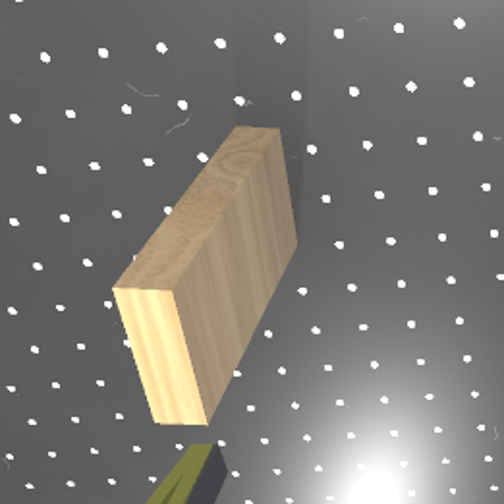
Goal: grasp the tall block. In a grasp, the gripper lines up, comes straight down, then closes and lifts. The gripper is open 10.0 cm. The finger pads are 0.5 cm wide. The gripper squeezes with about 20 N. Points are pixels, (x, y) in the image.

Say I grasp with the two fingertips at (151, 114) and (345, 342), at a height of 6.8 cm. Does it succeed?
No.
